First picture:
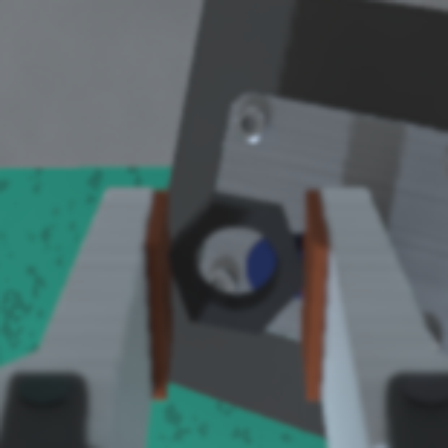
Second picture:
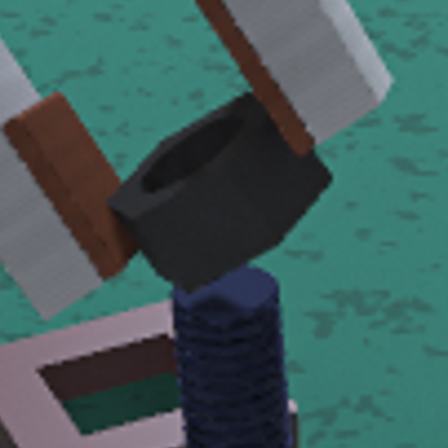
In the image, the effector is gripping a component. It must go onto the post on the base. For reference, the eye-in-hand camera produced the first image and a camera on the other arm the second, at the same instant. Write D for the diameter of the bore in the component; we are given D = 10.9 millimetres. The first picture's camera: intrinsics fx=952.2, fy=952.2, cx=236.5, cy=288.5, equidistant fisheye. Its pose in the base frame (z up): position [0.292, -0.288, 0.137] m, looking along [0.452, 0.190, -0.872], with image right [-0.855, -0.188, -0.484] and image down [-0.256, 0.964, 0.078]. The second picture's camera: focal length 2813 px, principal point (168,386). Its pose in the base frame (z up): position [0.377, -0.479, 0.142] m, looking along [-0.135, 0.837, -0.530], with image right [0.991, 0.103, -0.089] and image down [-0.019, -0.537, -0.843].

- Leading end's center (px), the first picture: (236,254)
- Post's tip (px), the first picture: (273,268)
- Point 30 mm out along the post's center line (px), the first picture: (155,284)
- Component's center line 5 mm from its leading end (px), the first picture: (236,263)
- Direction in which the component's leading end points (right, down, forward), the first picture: [0.00, -0.26, 0.96]
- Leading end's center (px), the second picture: (246,229)
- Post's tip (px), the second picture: (224,288)
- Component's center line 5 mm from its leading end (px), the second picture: (214,185)
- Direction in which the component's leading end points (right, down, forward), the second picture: [0.57, 0.75, 0.33]
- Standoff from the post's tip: 6.9 mm
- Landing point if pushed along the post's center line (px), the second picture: (252,297)
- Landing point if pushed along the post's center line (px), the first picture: (260,252)
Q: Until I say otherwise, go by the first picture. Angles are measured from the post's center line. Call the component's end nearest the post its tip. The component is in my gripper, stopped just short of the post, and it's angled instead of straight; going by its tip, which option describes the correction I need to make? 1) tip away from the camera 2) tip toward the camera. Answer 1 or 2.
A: 2
